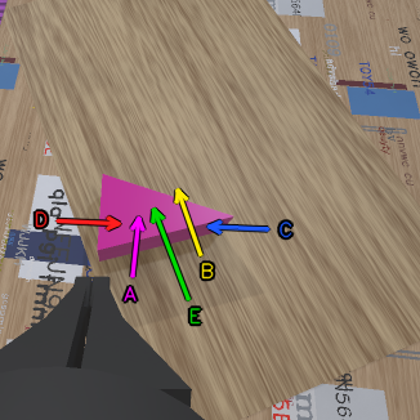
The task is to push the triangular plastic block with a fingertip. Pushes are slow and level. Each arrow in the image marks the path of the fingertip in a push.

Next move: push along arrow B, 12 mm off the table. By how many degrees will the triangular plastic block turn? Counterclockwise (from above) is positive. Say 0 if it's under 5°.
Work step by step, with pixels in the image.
The push goes from [200, 254] to [178, 190].
In the image, it goes mostly up.
The center of mass is at [142, 220].
The push's line passes right of the center of mass.
Pushing up, right of the center of mass, turns it counterclockwise.
Answer: 44
